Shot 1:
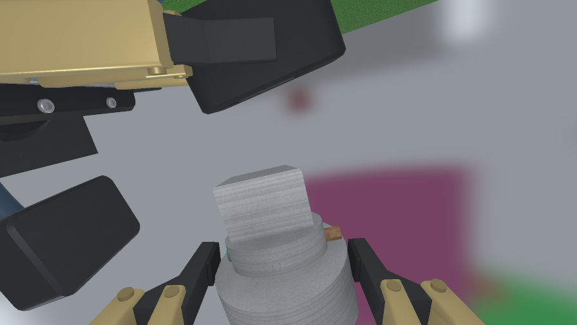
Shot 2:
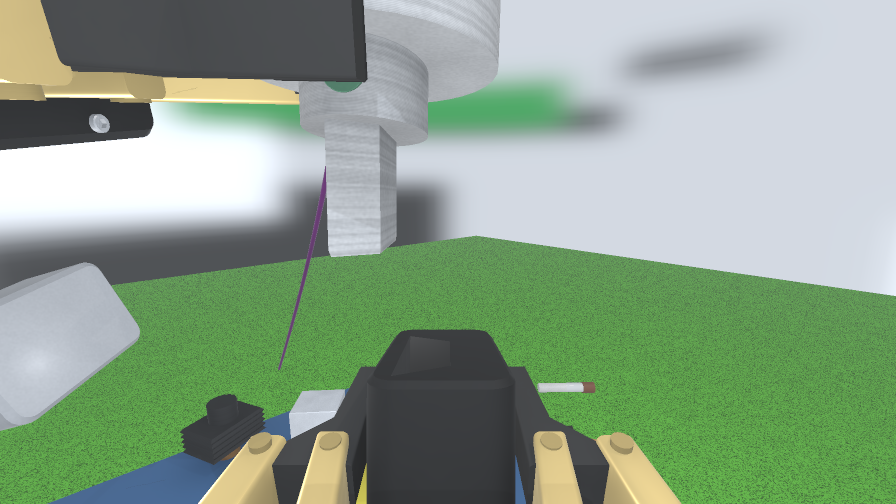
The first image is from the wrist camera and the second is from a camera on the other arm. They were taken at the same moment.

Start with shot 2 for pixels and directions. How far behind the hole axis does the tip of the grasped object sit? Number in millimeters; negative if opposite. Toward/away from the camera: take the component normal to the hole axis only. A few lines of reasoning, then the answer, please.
Shot 2: leading end at (370, 245), hole at (426, 352)
Shot 1: leading end at (257, 174), hole at (265, 90)
Let g be the gap along the axis, d the offset away from shot 2's camera, and s the offset to the right in shot 2
s ≈ -13.9 mm
In shot 2 it looks 24.1 mm out along the axis: 0.97 g + 0.24 d + 0.02 s = 24.1
In shot 1 it looks -15.8 mm across the axis (right is positive): 0.98 d + 0.19 s = -15.8
Solving: g = 28.5 mm, d = -13.4 mm
=> -13.4
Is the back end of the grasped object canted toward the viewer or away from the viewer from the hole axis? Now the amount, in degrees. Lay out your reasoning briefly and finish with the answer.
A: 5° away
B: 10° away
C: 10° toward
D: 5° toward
If it were straight, the grasped object would be seen about 92° from end-on
It's seen about 82° from end-on
Its back end leans 92 - 82 = 10° toward the viewer, so its leading end points away from the viewer
=> C
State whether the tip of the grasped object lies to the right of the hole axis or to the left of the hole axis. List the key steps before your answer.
Leading end at (370, 245), hole at (426, 352)
Gap along the axis ≈ 28.4 mm
Pushed straight in, it lands at (370, 368)
Its miss has a component of 55.4 px to the left
Scale that way ≈ 3.99 px/mm
Offset = 55.4 / 3.99 = 13.9 mm
=> left
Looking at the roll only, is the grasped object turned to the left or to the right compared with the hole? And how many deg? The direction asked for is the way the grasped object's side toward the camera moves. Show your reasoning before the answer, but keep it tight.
Across its leading end, its midline runs from (352, 245) to (388, 246)
Matched to the hole, that would run from (352, 245) to (388, 246)
So it's rolled about 0°
=> 0°
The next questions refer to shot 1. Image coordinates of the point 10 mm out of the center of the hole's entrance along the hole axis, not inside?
(274, 113)
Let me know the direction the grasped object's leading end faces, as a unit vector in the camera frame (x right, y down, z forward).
[-0.23, -0.93, -0.28]
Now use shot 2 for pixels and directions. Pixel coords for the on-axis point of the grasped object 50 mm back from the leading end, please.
(367, 14)
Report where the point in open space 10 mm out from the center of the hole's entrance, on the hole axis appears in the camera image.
(426, 315)
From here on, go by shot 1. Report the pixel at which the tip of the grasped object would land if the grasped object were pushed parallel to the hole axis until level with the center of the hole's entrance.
(224, 106)
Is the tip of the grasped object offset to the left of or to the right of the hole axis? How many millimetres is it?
left, 16.7 mm
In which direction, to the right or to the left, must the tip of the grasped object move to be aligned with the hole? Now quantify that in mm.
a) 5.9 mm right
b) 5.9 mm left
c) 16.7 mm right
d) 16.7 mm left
c
